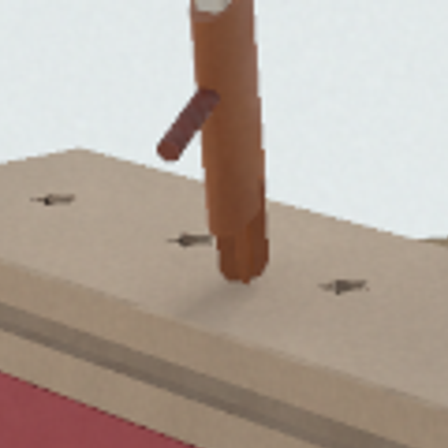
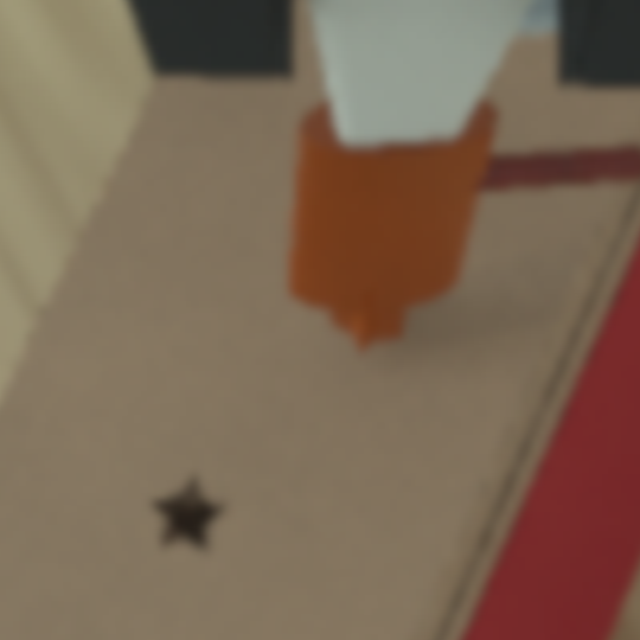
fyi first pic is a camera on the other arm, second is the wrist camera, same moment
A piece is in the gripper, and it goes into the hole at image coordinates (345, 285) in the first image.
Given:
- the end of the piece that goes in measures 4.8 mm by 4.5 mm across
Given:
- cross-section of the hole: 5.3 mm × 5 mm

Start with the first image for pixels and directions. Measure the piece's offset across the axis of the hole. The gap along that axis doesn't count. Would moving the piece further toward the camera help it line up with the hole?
Yes
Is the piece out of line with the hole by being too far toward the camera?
No
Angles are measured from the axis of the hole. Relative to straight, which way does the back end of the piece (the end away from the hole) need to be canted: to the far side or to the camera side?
Far side
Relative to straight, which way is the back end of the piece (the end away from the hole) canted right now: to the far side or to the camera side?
Camera side
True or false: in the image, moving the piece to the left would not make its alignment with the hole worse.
False
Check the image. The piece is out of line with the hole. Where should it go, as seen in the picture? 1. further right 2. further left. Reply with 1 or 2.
1
